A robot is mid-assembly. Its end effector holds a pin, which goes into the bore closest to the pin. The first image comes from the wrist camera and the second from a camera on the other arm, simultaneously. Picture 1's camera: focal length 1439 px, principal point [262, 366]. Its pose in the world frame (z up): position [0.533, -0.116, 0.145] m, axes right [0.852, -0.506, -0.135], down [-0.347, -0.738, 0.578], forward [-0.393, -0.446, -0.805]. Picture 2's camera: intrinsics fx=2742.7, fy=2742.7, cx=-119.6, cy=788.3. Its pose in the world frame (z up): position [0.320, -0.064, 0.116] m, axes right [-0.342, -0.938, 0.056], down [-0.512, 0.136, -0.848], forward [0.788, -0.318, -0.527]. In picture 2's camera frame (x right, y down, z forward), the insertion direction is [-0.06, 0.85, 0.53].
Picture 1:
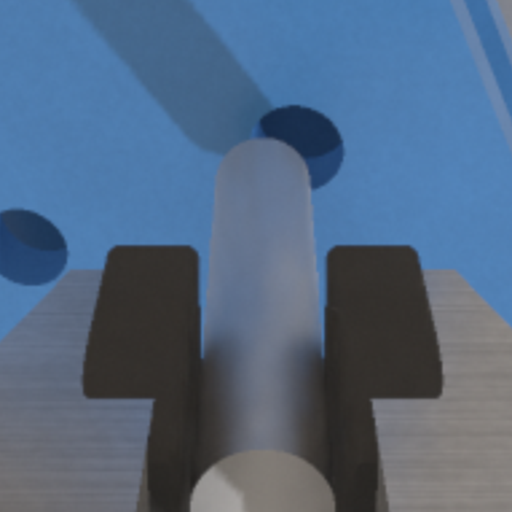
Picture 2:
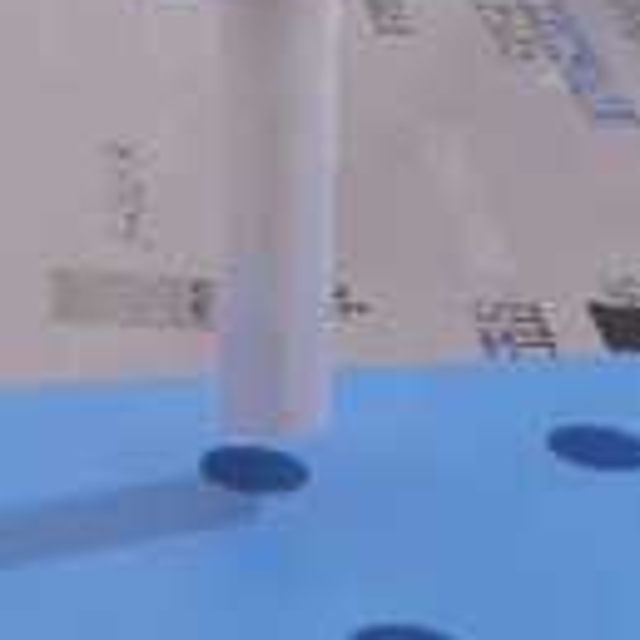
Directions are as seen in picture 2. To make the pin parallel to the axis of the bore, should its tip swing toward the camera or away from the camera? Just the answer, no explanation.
away

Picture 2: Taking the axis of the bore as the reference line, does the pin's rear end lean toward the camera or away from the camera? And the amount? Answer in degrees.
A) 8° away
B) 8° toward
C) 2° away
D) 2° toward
A

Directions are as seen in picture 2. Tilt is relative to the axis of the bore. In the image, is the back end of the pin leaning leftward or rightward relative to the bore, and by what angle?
Leftward, 7°

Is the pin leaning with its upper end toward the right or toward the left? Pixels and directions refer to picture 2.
Its upper end is leaning toward the left.

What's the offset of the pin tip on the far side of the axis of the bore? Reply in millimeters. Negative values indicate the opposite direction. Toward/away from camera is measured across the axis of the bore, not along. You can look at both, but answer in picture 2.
-2.4

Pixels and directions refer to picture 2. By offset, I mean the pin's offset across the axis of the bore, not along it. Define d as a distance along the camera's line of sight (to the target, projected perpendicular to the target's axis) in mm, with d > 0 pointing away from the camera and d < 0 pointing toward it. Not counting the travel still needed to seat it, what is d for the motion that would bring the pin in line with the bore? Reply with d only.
2.4

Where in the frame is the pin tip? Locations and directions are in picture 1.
[262, 183]

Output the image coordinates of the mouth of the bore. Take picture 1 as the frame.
[296, 149]

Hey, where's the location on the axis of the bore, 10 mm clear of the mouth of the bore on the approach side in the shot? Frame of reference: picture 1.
[282, 203]

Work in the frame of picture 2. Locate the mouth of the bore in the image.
[254, 469]

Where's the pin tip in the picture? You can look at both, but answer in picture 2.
[272, 423]

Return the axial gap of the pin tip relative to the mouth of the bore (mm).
5.0 mm

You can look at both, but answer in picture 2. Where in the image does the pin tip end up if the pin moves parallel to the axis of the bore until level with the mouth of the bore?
[263, 483]

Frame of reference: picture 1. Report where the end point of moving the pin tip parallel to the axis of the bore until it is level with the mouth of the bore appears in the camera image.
[270, 157]
